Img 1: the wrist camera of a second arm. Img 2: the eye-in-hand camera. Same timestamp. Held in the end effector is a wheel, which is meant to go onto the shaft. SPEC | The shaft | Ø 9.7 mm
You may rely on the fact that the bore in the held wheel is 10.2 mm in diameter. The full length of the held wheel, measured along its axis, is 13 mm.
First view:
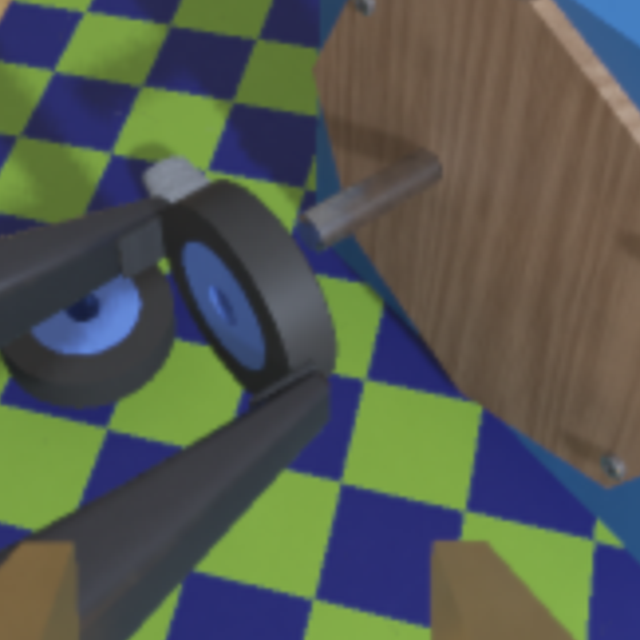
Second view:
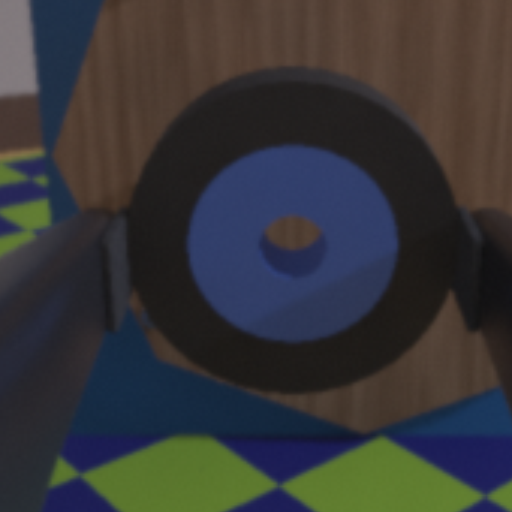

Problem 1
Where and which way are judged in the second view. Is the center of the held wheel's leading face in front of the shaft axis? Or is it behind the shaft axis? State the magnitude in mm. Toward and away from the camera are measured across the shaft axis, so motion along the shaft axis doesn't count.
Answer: behind, 1.3 mm

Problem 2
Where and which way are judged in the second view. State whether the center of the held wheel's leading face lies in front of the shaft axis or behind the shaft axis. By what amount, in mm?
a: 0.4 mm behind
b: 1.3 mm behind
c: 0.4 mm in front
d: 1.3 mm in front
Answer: b
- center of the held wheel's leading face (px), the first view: (269, 278)
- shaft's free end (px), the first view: (306, 235)
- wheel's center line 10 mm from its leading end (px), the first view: (233, 300)
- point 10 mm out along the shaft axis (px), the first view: (271, 256)
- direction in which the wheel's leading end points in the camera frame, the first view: [0.82, -0.43, 0.38]
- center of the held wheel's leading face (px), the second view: (292, 220)
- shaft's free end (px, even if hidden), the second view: (269, 187)
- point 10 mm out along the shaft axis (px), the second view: (267, 205)
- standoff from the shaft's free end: 13.3 mm
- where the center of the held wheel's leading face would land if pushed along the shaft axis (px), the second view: (292, 195)
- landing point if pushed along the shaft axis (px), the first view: (317, 251)
